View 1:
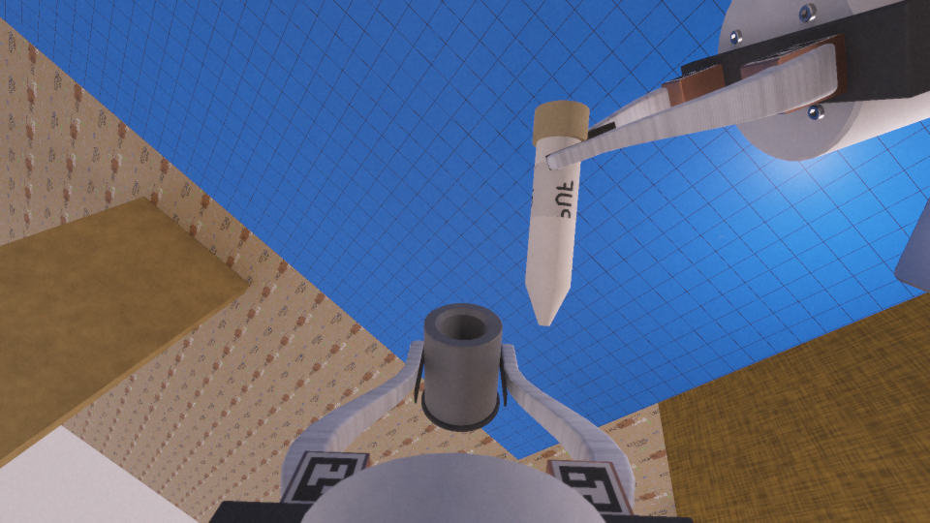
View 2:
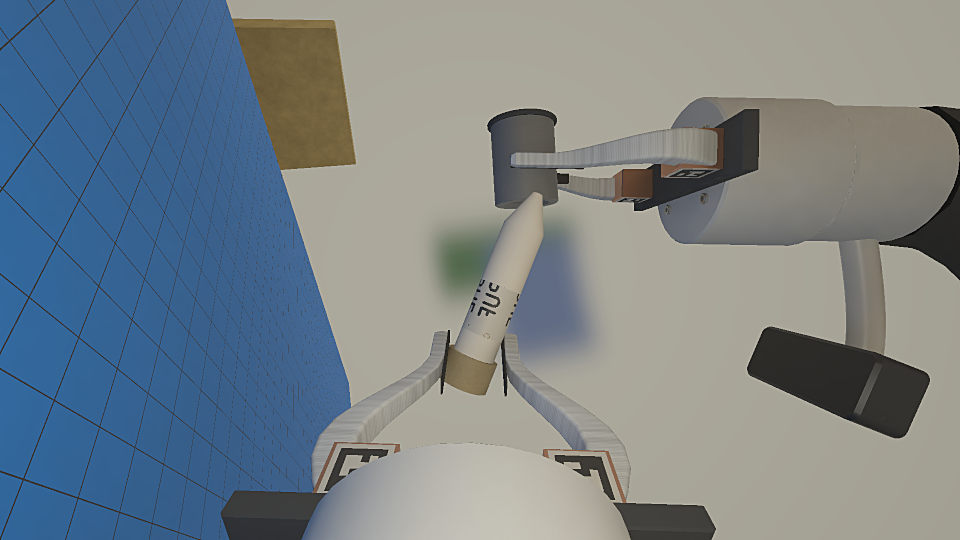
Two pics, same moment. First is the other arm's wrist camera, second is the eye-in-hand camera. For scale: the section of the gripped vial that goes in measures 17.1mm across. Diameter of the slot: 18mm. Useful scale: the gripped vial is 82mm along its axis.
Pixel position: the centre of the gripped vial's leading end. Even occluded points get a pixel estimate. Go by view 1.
[544, 325]
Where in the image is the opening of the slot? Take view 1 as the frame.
[463, 323]
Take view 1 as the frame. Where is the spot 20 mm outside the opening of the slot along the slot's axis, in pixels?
[464, 277]
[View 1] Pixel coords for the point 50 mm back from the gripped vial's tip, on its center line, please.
[554, 195]
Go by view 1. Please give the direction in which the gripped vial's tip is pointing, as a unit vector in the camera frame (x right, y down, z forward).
[-0.08, 1.00, -0.01]
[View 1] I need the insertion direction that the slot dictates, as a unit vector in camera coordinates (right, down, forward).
[-0.03, 0.91, 0.42]
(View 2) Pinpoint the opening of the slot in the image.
[526, 204]
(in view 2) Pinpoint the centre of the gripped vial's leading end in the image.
[537, 194]
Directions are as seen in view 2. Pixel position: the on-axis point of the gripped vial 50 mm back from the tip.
[492, 308]
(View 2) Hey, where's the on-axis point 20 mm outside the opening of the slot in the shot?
[528, 245]
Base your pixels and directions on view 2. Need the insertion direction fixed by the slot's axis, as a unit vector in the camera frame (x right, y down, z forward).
[-0.06, -1.00, 0.00]
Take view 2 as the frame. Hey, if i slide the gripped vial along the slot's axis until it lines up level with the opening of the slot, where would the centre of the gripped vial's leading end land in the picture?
[537, 191]
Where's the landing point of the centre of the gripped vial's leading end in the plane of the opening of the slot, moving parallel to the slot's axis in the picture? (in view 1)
[543, 327]
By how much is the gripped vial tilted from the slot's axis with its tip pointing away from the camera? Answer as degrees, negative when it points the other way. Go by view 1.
-25
